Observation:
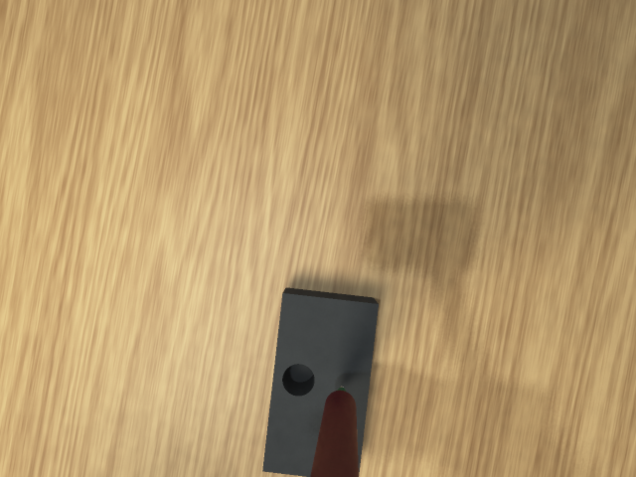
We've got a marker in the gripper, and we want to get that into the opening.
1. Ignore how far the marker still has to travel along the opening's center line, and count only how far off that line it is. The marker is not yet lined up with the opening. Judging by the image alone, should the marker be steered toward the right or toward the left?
Toward the left
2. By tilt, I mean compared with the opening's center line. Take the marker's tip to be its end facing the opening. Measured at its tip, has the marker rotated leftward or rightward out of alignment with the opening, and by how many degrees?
Rightward, 5°
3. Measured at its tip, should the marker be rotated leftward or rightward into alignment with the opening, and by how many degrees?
Leftward, 5°
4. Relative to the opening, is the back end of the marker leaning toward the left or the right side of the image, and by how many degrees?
Toward the left side, 5 degrees
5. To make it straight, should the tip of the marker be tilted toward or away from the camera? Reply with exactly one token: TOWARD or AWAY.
TOWARD
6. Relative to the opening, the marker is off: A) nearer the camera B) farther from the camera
B
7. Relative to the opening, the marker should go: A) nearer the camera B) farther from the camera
A
